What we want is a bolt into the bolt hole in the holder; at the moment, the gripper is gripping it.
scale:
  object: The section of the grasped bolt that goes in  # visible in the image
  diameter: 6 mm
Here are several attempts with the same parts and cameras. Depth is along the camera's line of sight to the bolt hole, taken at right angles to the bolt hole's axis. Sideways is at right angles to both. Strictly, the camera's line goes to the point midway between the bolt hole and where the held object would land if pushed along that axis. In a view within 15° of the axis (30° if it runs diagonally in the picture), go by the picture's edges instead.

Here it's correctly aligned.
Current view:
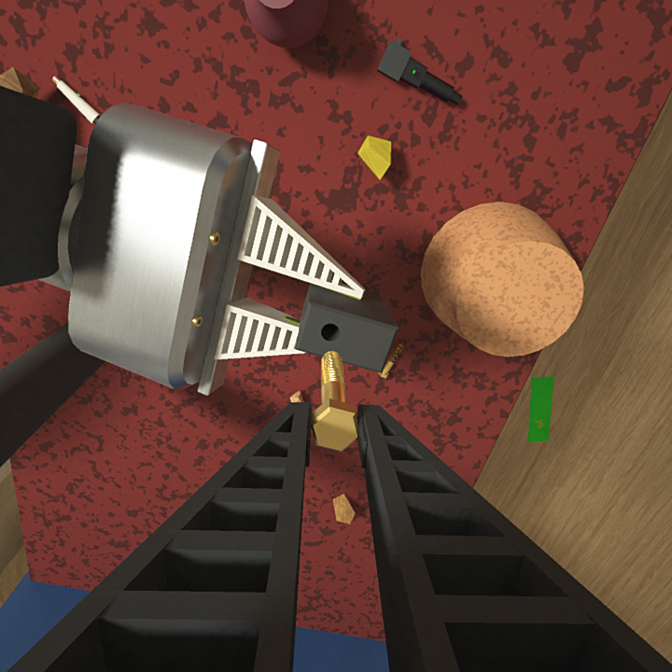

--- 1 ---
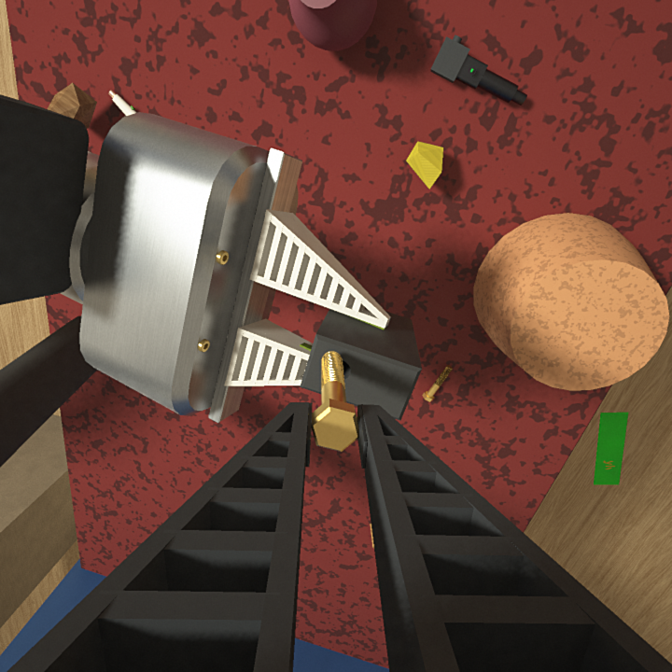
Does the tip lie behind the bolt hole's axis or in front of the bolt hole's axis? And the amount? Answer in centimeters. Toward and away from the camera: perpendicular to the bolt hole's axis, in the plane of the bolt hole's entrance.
In front, 0.4 cm

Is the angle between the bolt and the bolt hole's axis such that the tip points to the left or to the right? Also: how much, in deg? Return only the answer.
Left, 8 degrees

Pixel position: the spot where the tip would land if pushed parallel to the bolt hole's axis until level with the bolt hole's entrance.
(333, 356)

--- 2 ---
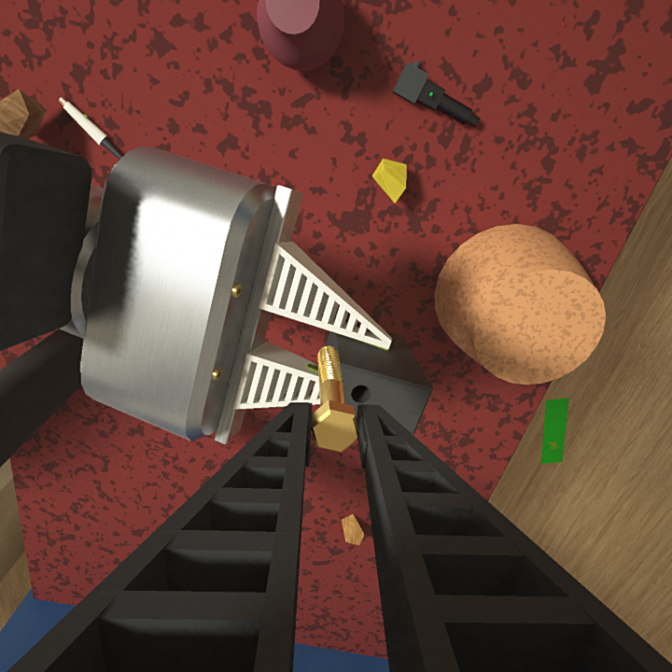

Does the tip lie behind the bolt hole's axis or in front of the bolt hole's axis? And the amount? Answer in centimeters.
In front, 2.0 cm

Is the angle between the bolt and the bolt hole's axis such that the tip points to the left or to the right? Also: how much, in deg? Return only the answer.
Left, 1 degree

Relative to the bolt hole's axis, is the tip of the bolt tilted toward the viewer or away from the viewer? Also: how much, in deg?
Toward, 3 degrees

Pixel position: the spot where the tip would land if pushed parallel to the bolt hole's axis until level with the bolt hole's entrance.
(327, 341)

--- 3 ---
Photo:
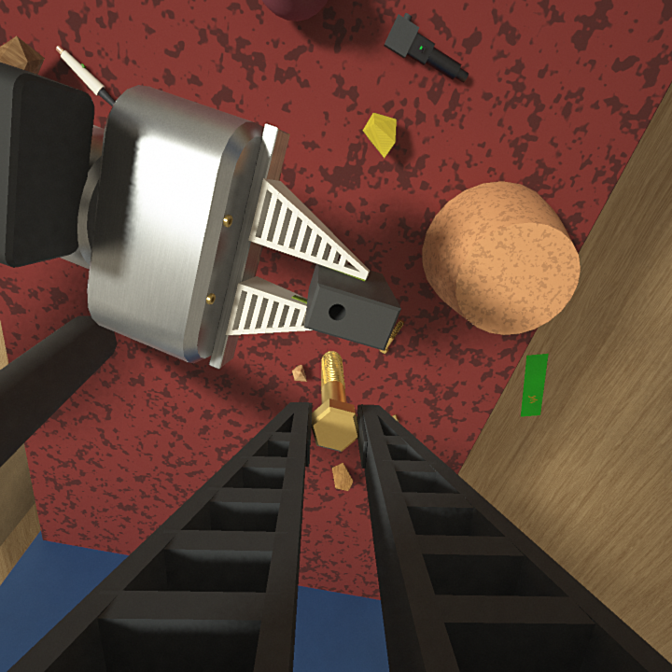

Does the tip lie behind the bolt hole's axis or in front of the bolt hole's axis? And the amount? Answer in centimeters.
Behind, 0.1 cm

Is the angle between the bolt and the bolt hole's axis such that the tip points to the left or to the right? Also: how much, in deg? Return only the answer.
0 degrees

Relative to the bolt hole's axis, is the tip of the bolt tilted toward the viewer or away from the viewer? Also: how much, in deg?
Away, 4 degrees

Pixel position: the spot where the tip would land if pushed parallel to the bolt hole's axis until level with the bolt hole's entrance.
(329, 316)

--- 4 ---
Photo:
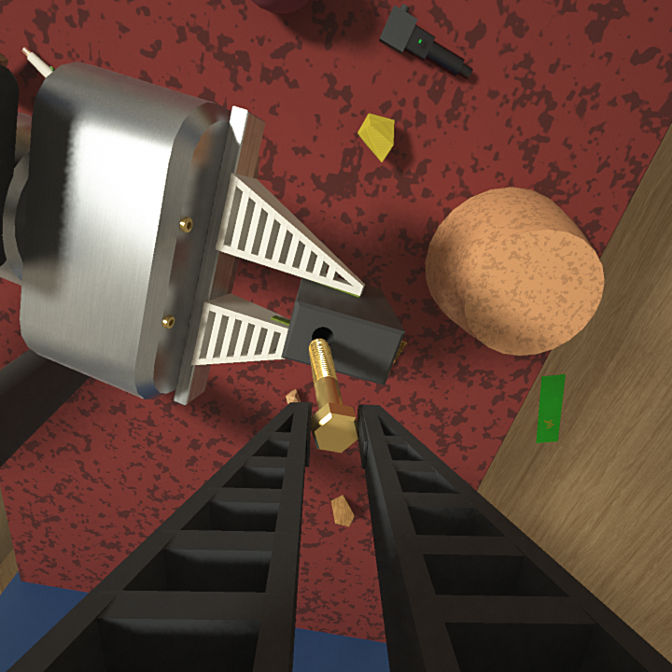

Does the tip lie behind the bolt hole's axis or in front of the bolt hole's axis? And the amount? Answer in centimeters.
Behind, 0.2 cm

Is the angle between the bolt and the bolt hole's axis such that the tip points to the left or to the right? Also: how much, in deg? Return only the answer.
Left, 6 degrees

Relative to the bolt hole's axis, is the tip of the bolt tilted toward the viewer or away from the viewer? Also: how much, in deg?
Toward, 6 degrees

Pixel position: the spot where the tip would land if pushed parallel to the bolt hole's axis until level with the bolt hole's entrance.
(319, 343)

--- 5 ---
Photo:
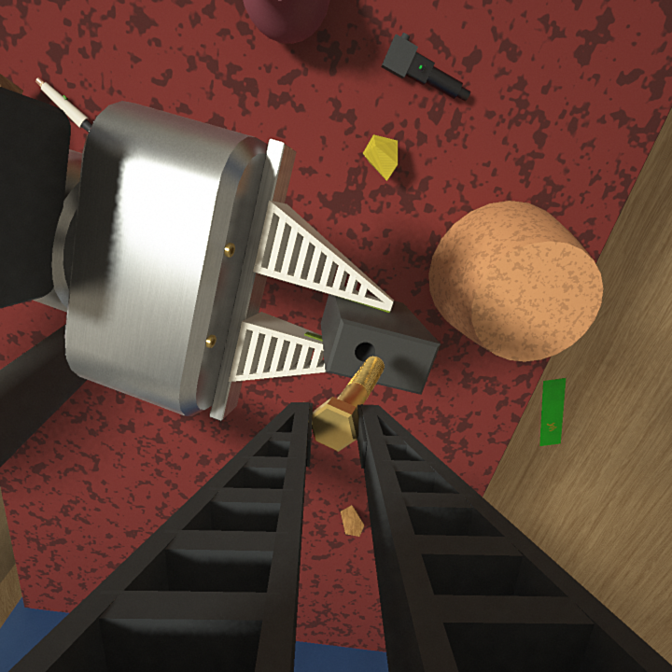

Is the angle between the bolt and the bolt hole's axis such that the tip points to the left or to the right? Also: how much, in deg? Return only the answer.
Right, 20 degrees

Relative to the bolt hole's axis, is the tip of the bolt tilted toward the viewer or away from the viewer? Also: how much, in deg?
Away, 10 degrees

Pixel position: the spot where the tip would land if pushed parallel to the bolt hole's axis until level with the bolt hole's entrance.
(369, 351)

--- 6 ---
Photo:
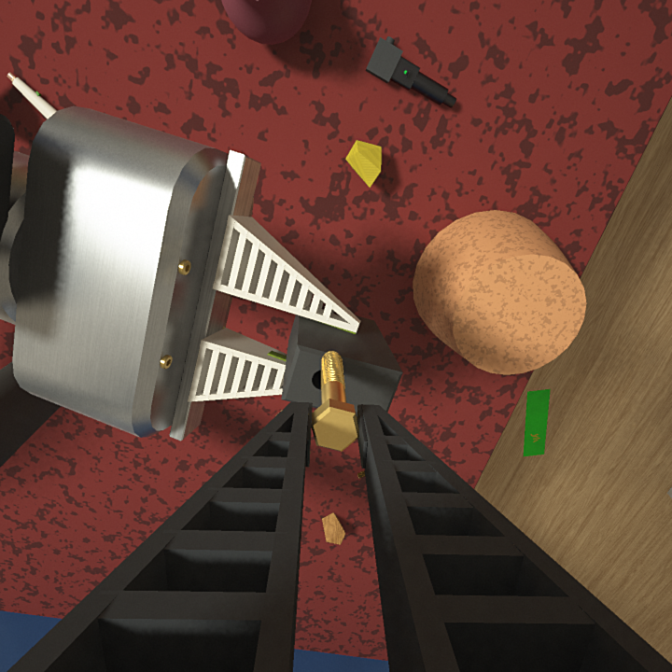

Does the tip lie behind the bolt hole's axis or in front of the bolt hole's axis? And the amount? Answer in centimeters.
In front, 0.6 cm

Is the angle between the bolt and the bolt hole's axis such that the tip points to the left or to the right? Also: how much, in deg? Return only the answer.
Right, 2 degrees

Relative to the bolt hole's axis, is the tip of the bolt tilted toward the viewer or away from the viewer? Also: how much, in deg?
0 degrees

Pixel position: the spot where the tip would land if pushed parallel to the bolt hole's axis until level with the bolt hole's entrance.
(331, 358)
